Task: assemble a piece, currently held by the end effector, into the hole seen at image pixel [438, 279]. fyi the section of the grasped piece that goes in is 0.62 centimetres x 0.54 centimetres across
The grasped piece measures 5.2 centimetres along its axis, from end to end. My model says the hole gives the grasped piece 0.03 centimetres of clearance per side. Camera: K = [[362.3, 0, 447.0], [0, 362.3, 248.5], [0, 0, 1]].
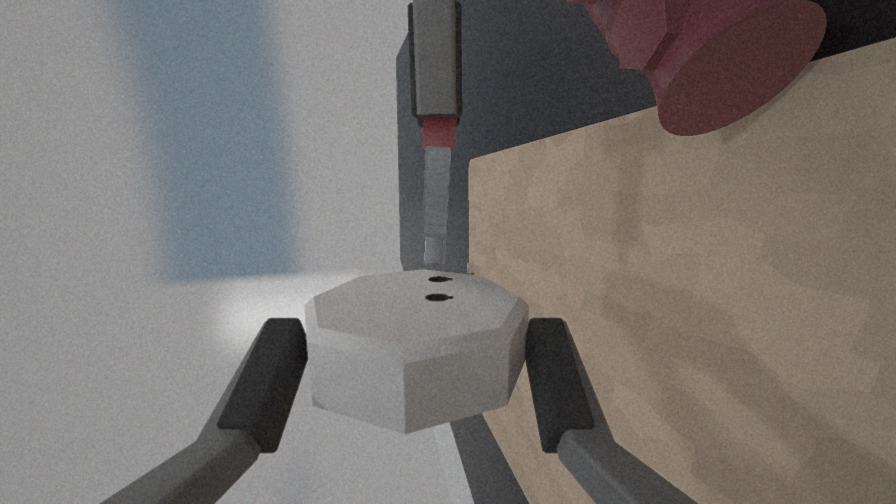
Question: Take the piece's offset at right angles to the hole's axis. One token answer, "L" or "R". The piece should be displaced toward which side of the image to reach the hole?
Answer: R
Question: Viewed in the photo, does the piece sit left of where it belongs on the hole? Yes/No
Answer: Yes
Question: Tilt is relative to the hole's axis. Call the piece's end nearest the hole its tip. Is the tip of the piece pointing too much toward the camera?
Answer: Yes
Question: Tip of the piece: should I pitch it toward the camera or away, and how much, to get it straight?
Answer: Away, 4.1°
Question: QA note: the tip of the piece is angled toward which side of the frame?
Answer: Left
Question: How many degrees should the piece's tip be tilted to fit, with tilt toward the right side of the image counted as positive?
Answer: 3.2°
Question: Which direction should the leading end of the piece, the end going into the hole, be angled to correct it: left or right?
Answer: right
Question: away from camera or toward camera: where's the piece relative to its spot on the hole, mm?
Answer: away from camera, 6.4 mm
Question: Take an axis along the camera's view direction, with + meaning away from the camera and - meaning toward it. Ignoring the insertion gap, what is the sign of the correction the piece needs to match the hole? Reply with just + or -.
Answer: -
